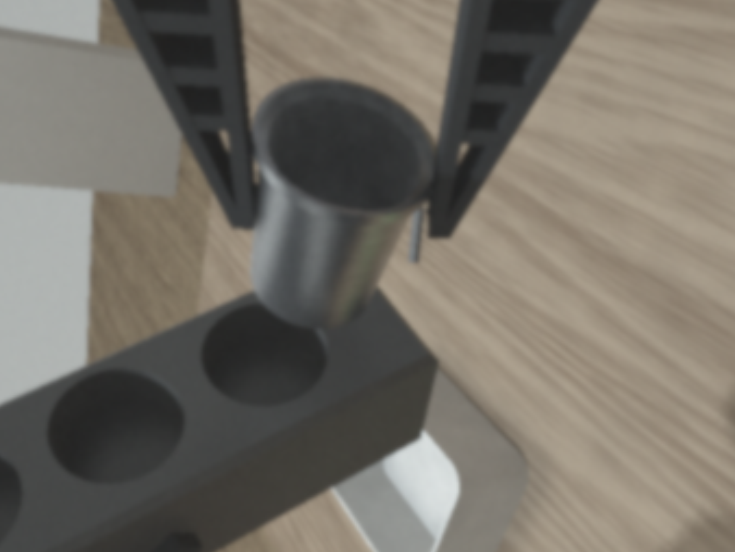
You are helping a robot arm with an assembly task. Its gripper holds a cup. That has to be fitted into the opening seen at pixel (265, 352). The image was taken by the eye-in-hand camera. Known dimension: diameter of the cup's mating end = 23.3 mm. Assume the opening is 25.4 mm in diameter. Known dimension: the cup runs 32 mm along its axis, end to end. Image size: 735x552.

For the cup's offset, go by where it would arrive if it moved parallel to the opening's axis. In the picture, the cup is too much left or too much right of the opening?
Too much right
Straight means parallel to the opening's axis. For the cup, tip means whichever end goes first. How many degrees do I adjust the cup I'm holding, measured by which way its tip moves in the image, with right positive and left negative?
11°
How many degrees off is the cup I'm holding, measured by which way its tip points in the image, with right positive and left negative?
-11°
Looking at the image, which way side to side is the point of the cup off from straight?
Left
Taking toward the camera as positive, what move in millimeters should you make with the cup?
6 mm
